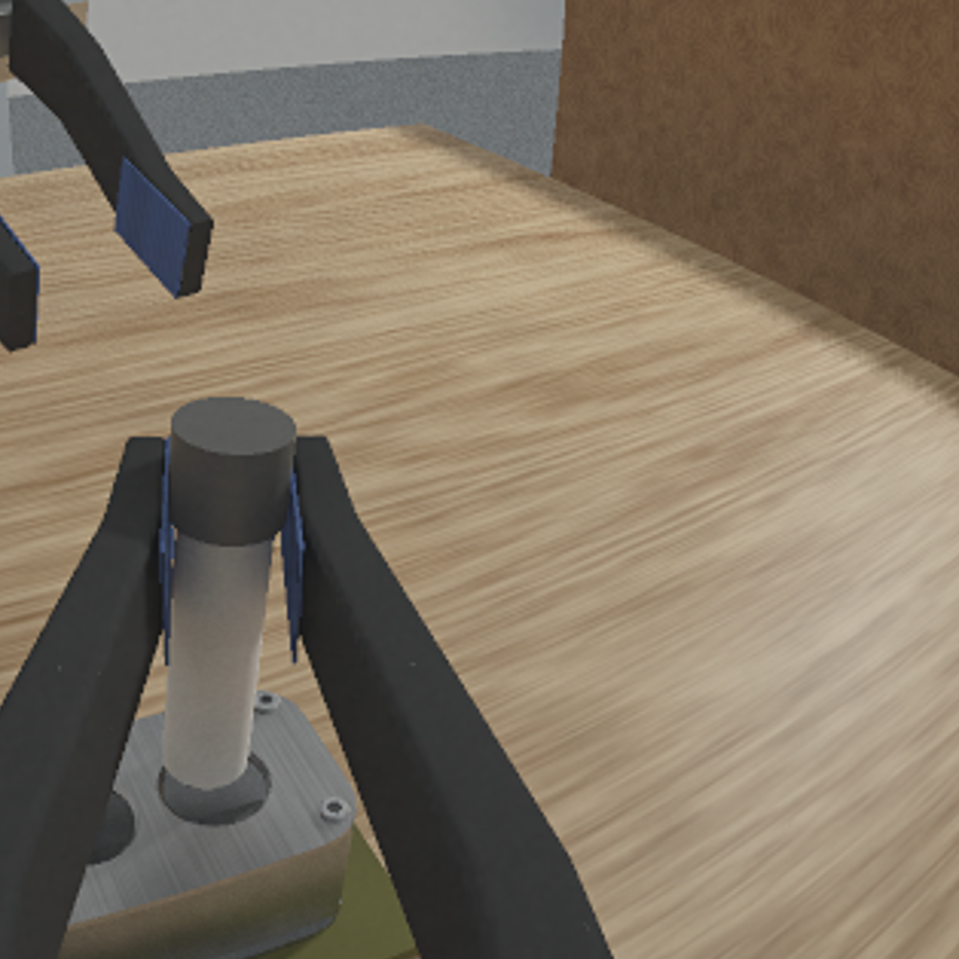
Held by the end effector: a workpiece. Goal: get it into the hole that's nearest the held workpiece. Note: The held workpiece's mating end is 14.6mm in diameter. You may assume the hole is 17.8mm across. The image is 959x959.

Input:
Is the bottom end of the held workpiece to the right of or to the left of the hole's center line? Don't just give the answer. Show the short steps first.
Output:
Lower end at (204, 761), hole at (214, 782)
Gap along the axis ≈ 1.8 mm
Pushed straight in, it lands at (204, 768)
Its miss has a component of 9.5 px to the left
Scale that way ≈ 5.78 px/mm
Offset = 9.5 / 5.78 = 1.6 mm
Answer: left
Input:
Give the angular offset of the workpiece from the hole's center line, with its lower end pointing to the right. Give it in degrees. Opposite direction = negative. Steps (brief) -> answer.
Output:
Lower end at (204, 761)
50 mm back along its center line: (225, 525)
If it were straight, that would be at (202, 537)
The difference has a component of 23.2 px to the right
At about 6.88 px/mm, that's 23.2 / 6.88 = 3.4 mm
Its top leans asin(3.4 / 50) = 4° that way, so its lower end points to the left
Answer: -4
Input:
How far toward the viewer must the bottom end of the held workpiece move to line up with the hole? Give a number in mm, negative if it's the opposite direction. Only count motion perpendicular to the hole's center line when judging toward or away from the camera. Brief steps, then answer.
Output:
Lower end at (204, 761), hole at (214, 782)
Gap along the axis ≈ 1.8 mm
Pushed straight in, it lands at (204, 768)
Its miss has a component of 14.7 px away from the viewer
Scale that way ≈ 4.32 px/mm
Offset = 14.7 / 4.32 = 3.4 mm
Answer: 3.4
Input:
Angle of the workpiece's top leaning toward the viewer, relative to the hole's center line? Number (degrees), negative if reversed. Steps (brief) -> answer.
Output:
Lower end at (204, 761)
50 mm back along its center line: (225, 525)
If it were straight, that would be at (202, 537)
The difference has a component of 13.3 px away from the viewer
At about 4.12 px/mm, that's 13.3 / 4.12 = 3.2 mm
Its top leans asin(3.2 / 50) = 4° that way, so its lower end points toward the viewer
Answer: -4
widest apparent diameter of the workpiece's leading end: 76 px
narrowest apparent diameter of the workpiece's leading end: 53 px
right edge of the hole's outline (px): (265, 782)
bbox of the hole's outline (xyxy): [162, 745, 265, 822]
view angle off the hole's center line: 39°
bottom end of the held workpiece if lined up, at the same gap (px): (214, 776)
